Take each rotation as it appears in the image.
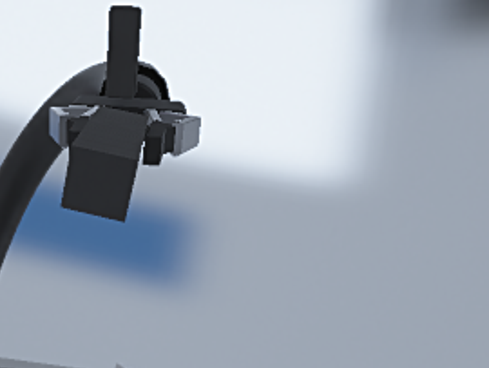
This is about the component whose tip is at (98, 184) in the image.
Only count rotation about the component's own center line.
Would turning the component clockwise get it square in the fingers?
No
